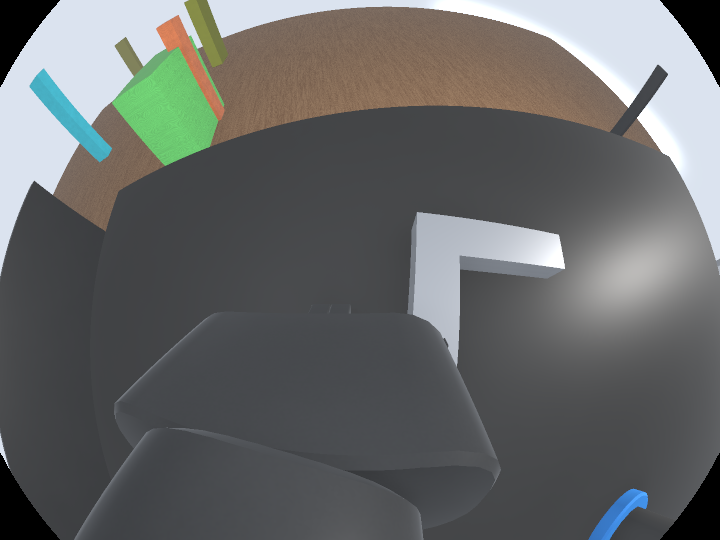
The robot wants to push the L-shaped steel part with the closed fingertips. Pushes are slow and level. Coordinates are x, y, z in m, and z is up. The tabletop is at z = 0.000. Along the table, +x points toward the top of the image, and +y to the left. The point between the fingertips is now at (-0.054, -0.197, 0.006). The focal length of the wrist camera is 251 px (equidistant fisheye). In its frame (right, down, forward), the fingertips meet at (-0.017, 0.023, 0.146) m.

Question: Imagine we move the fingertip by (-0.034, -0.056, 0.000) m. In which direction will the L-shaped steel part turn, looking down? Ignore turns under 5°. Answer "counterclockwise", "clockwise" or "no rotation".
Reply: counterclockwise
